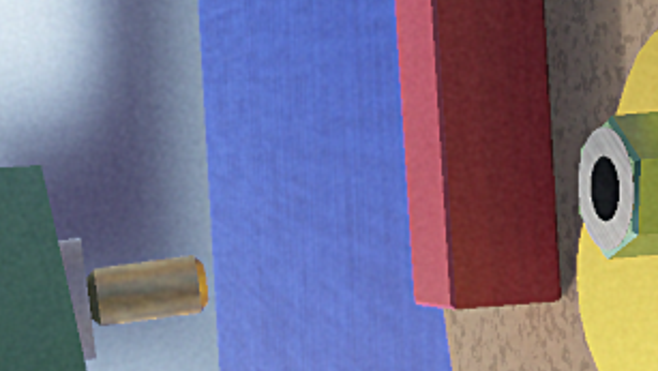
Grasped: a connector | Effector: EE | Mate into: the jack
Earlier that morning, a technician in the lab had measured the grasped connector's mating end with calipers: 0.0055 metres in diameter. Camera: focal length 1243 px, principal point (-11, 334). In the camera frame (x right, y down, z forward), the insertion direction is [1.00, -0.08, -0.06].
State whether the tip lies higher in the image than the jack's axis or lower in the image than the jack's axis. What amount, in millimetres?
Lower, 5 mm
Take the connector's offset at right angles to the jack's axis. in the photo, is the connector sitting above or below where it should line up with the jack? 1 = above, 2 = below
2
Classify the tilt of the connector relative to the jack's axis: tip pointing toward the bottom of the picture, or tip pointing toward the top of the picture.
Up
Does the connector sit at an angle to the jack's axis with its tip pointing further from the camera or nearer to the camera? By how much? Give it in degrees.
Nearer, 1 deg
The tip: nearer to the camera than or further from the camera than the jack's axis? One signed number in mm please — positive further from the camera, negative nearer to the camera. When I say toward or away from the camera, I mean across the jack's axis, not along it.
7
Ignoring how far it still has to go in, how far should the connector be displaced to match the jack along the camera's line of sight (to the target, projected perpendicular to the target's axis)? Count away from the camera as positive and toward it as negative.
-7 mm
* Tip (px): (205, 283)
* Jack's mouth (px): (605, 188)
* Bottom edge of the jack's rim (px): (607, 221)
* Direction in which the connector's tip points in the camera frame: [0.99, -0.13, -0.08]
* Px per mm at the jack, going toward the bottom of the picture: 11.5
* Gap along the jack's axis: 34 mm
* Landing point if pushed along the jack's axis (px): (577, 251)
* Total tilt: 3 deg
